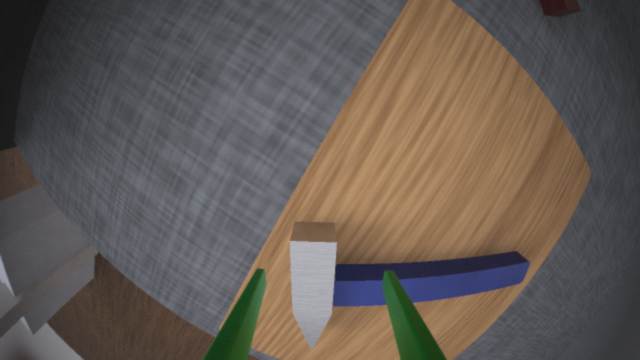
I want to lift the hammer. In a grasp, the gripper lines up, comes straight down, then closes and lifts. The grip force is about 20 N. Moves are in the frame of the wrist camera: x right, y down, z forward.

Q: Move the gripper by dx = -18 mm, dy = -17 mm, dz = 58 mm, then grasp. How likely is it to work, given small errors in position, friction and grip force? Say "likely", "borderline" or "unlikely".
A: unlikely

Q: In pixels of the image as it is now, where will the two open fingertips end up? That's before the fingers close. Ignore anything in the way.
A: (257, 219) and (335, 222)

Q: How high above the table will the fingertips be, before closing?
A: 11 mm
